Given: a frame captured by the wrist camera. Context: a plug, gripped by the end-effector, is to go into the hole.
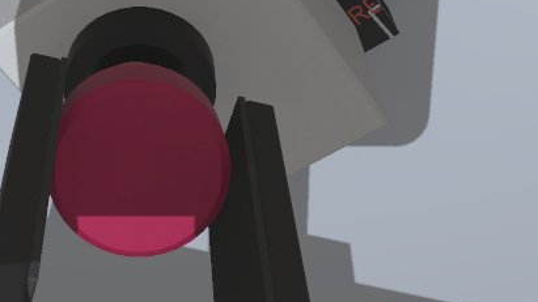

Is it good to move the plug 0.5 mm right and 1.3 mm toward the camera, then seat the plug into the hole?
No. That move goes the wrong way. Swing the plug's tail end 19° away from the camera, pivoting on its tip. Move the plug 0.5 mm right and 1.3 mm away from the camera. Then slide it straight in.
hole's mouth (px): (139, 91)
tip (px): (135, 109)
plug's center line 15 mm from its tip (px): (137, 144)
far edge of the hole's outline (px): (138, 136)
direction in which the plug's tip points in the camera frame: [0.02, -0.13, 0.99]
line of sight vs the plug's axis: 15°
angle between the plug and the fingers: 19°
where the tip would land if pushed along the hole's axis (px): (135, 83)
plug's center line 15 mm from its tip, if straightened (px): (133, 184)
